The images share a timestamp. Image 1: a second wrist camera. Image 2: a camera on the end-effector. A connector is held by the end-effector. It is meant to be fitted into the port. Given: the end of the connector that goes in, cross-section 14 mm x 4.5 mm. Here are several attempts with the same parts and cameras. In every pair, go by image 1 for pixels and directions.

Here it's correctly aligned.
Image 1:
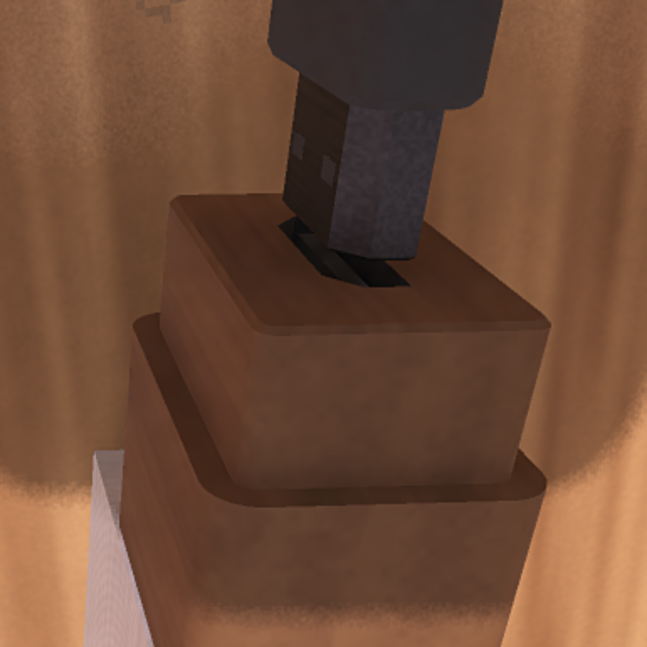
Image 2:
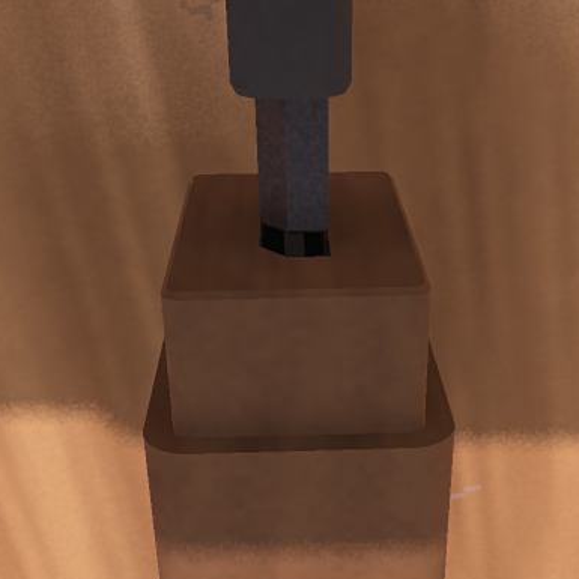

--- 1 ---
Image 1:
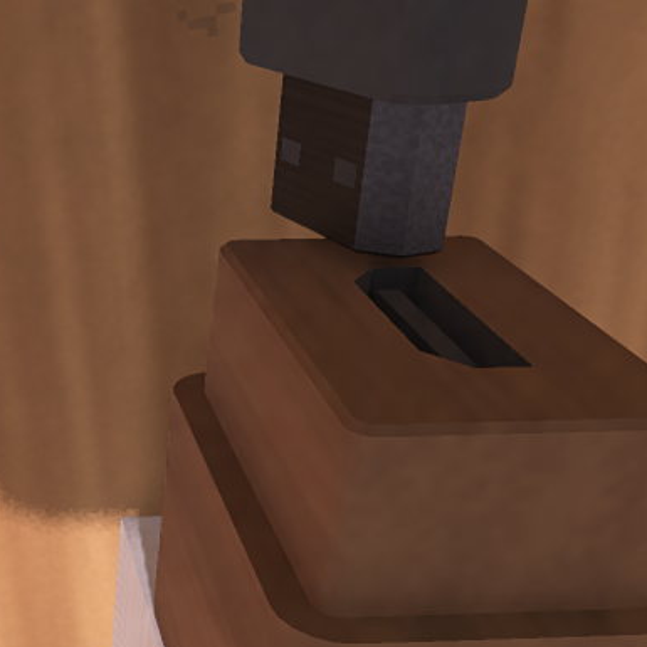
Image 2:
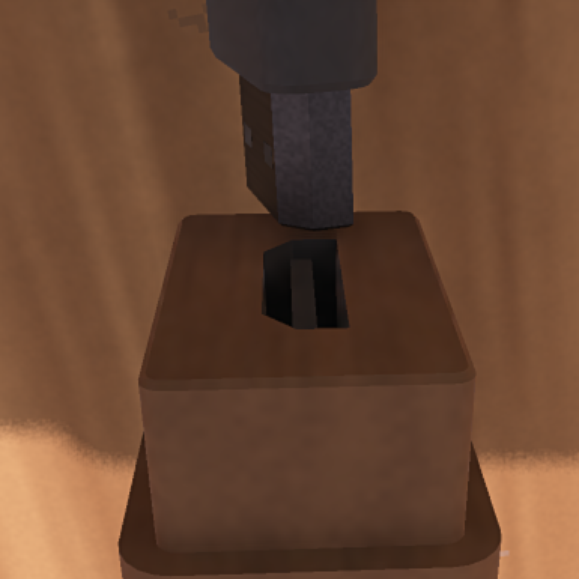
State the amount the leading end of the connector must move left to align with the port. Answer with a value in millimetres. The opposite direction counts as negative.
-5
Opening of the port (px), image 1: [427, 312]

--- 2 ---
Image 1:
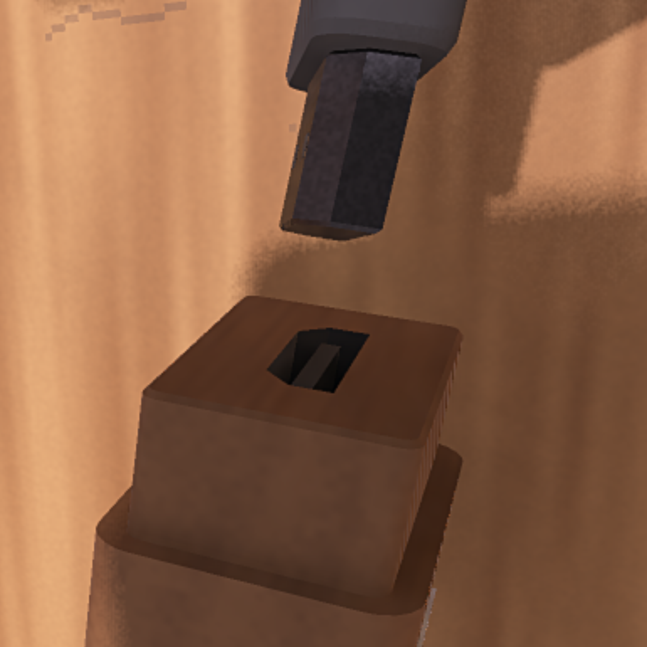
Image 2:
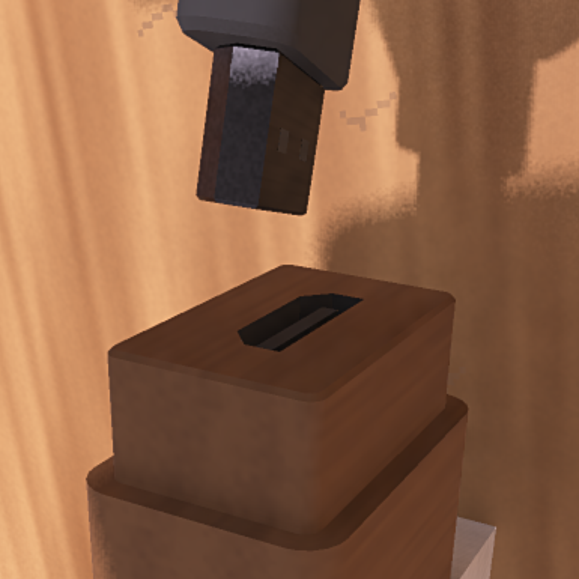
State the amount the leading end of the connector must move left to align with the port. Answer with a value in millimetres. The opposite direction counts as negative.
-1
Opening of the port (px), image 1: [317, 355]

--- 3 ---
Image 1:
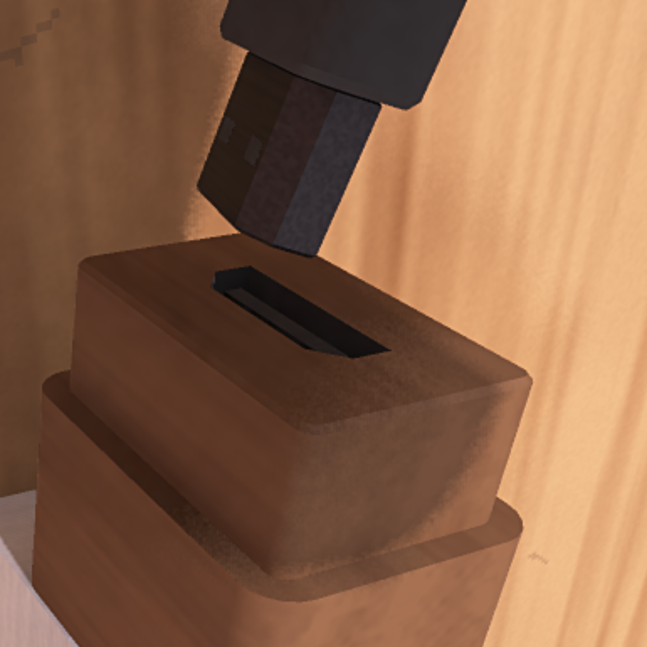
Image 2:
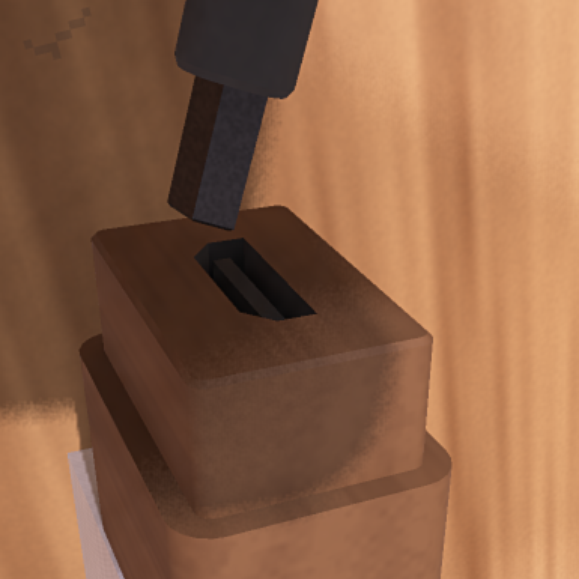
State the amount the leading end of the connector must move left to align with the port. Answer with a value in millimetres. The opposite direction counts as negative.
-3
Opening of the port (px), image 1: [285, 310]
